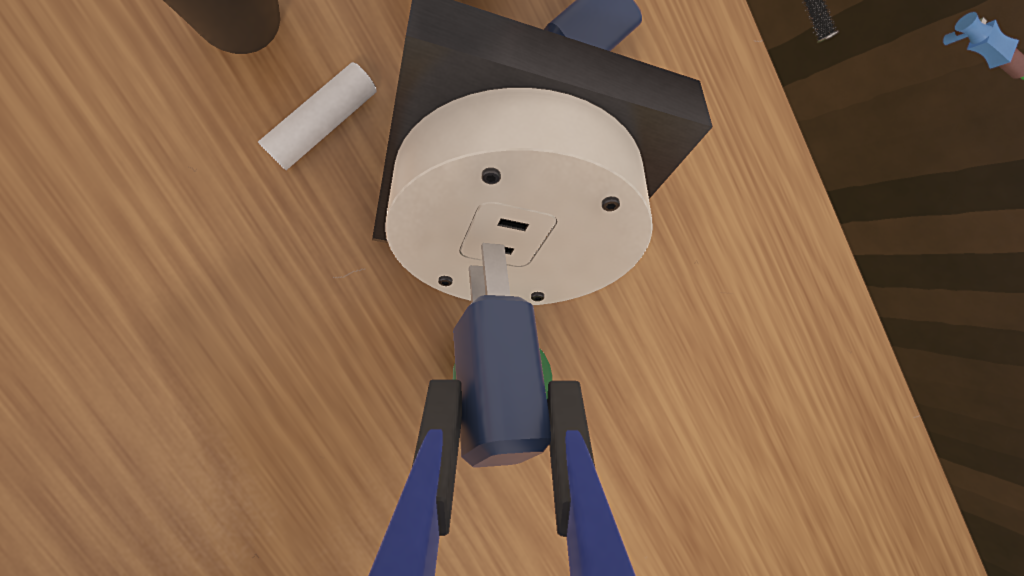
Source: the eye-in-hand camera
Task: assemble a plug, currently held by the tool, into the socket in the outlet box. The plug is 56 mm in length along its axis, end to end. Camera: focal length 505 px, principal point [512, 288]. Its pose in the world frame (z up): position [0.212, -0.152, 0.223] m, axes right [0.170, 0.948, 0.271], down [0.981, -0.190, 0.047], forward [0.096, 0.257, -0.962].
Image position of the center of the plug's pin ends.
[485, 255]
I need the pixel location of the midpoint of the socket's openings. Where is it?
[506, 237]
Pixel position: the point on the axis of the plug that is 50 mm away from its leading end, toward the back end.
[503, 433]
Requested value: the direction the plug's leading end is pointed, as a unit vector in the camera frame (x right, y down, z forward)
[-0.11, -0.89, 0.44]
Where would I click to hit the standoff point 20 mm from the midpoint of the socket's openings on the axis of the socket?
[505, 297]
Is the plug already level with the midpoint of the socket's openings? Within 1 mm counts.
no
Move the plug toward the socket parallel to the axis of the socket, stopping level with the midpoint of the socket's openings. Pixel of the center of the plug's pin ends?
[486, 239]
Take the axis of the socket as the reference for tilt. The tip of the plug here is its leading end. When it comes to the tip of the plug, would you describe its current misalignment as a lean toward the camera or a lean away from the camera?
Toward
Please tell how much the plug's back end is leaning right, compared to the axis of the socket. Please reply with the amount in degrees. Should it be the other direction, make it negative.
7
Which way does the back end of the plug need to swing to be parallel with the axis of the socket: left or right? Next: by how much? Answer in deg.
left, 7 degrees
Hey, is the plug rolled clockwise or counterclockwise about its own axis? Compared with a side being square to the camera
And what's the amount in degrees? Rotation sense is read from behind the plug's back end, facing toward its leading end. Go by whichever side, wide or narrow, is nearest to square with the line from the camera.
clockwise, 20 degrees
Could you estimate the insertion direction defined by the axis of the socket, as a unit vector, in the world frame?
[-0.80, 0.30, -0.52]
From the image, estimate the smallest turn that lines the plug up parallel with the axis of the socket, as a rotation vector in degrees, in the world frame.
[3, -3, -6]
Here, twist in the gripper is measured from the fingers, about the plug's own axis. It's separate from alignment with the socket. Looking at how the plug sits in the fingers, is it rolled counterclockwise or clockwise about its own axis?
clockwise
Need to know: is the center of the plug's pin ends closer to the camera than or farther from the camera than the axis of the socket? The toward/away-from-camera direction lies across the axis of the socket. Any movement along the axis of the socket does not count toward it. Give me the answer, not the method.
farther
